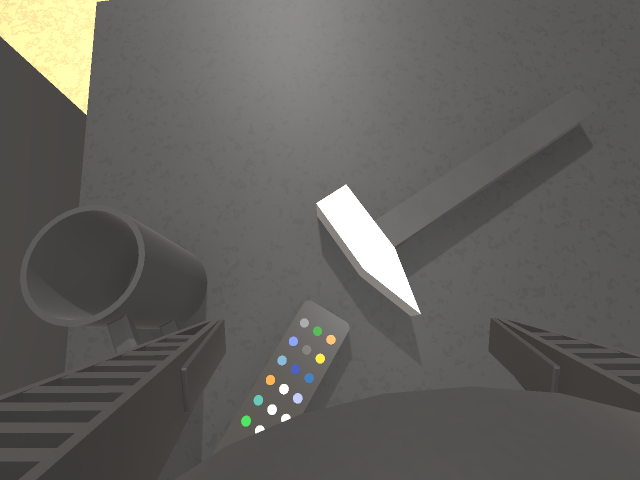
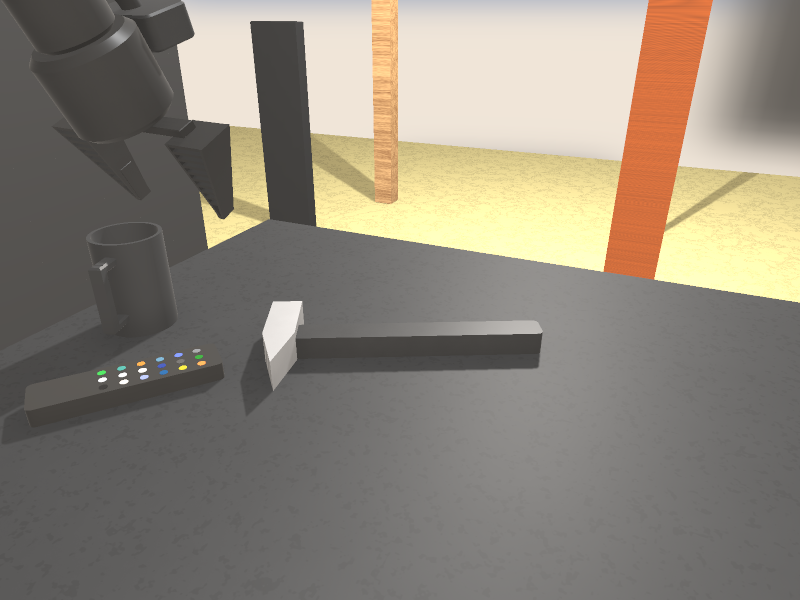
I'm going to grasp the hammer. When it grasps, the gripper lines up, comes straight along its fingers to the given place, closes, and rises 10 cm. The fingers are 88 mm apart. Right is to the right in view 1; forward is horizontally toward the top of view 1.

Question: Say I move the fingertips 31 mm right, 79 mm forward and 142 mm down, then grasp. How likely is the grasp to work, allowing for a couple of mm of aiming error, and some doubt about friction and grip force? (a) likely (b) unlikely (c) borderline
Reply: b
